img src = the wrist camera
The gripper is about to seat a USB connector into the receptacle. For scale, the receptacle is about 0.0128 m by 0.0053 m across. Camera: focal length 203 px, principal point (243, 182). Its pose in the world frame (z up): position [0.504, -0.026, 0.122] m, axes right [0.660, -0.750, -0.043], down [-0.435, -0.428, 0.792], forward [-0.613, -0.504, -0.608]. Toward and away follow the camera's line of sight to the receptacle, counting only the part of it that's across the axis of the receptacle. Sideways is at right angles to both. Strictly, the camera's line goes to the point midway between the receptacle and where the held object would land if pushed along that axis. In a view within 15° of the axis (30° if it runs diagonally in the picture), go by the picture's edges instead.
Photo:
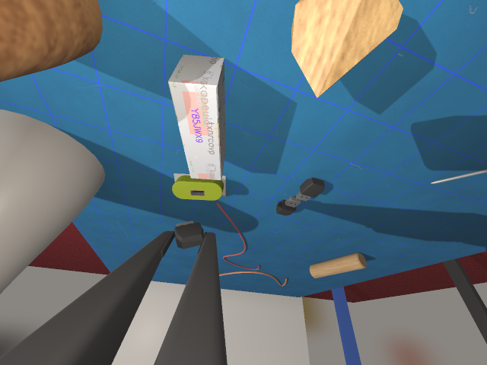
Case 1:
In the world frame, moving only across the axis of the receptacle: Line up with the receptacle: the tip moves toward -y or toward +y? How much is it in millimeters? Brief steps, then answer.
Move to the right ≈ -1.3 mm, along [0.31, -0.94, 0.17]
Move further from the camera ≈ -2.8 mm, along [-0.90, -0.23, 0.38]
y: -1.3 × -0.94 + -2.8 × -0.23 = 1.9 mm
So: +y, 1.9 mm
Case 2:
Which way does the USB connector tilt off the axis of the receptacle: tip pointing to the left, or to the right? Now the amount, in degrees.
Left, 16 degrees
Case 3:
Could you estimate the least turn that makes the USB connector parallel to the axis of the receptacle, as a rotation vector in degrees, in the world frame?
[-6, -29, 11]
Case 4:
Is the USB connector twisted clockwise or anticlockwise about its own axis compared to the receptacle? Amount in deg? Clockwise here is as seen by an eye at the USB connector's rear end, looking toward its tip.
Anticlockwise, 1 degree
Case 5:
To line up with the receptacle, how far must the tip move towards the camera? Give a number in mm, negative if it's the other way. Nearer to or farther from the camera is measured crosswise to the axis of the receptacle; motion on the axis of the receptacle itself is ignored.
2.8
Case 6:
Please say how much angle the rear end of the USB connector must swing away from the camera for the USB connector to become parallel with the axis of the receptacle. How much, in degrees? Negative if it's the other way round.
27
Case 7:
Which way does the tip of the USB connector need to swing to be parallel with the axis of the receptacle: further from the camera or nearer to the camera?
Nearer
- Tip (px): (185, 224)
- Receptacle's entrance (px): (197, 193)
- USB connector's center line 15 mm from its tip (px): (188, 232)
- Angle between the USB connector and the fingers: 28 degrees
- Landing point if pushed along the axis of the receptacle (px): (197, 195)
